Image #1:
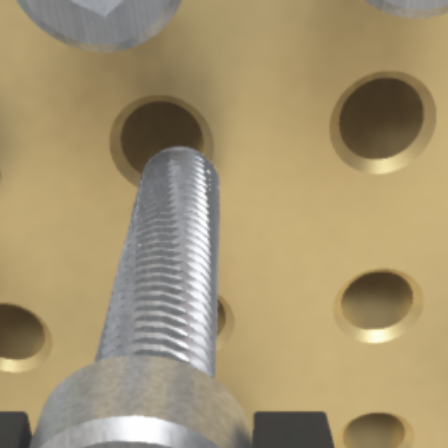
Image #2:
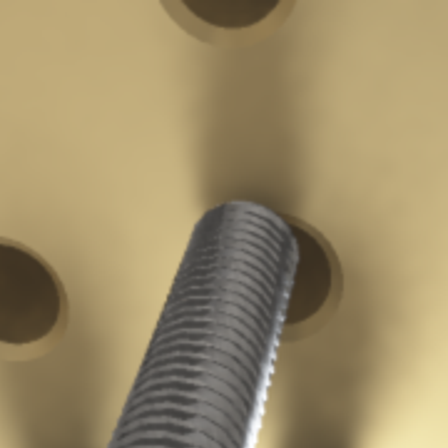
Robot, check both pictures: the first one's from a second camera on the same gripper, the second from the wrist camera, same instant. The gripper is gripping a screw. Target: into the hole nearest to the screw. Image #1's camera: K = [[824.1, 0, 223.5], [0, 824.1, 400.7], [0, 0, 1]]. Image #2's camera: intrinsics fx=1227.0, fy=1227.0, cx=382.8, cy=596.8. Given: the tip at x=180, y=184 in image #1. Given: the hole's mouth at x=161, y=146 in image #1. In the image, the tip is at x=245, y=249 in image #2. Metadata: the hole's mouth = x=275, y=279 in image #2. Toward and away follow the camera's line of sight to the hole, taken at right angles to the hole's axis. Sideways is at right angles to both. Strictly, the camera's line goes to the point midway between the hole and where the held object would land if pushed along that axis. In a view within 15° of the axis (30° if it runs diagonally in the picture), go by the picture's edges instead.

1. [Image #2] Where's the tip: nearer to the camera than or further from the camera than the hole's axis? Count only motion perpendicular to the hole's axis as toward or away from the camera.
Nearer
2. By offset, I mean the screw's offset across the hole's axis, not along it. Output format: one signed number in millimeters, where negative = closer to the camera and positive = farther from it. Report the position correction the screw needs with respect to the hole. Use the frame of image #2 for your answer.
4
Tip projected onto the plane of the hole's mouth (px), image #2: x=249, y=240
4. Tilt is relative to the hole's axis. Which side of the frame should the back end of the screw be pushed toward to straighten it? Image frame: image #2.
Left
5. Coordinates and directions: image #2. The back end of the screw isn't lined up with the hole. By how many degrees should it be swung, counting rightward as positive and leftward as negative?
-3°
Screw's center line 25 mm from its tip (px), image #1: x=173, y=238
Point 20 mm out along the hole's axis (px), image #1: x=155, y=196
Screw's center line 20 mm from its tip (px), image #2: x=223, y=320
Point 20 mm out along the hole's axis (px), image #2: x=255, y=335
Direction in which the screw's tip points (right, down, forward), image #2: [0.06, -0.67, 0.74]
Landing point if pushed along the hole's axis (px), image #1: x=181, y=175
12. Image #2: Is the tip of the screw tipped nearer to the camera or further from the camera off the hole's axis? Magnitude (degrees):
6° nearer
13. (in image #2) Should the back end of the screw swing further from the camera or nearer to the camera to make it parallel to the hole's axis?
Nearer
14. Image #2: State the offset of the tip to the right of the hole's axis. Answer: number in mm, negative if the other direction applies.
-6
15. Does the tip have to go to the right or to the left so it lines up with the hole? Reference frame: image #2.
Right
